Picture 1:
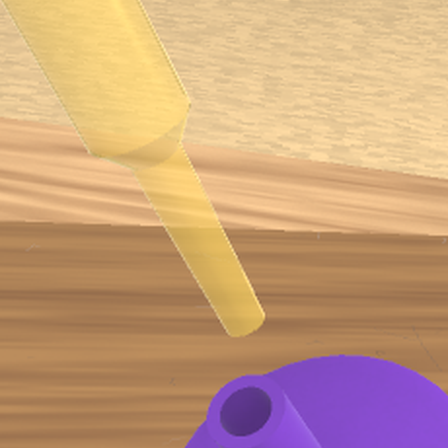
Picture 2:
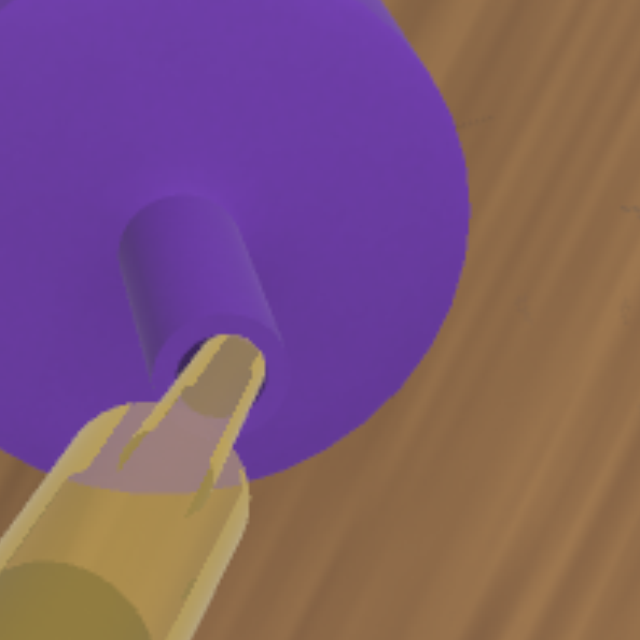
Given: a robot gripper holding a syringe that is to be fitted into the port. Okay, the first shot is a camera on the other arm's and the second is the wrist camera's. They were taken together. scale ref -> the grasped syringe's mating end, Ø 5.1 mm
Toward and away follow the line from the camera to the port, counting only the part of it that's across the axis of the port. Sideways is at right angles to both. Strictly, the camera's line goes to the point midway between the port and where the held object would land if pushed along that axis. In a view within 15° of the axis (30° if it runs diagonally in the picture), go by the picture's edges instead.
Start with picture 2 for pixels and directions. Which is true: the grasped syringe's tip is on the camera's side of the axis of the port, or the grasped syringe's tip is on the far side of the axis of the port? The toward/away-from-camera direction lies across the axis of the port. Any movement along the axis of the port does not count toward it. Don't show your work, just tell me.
camera's side
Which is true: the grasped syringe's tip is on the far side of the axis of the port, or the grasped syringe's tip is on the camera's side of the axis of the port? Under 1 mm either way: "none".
camera's side
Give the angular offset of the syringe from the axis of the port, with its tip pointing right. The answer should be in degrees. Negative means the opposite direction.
15
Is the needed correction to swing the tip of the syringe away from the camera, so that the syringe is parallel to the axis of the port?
no
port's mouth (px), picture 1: [245, 411]
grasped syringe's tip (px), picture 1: [245, 323]
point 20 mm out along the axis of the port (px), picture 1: [167, 308]
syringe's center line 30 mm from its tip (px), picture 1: [100, 53]
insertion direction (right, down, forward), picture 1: [0.29, 0.55, 0.78]
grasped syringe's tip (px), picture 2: [230, 366]
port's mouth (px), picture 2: [221, 376]
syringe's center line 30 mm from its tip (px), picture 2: [125, 540]
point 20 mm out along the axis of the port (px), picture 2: [270, 525]
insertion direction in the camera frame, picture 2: [0.00, -0.35, 0.94]
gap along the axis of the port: 10 mm
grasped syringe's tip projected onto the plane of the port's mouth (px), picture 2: [208, 300]
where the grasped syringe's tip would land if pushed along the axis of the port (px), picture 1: [279, 372]
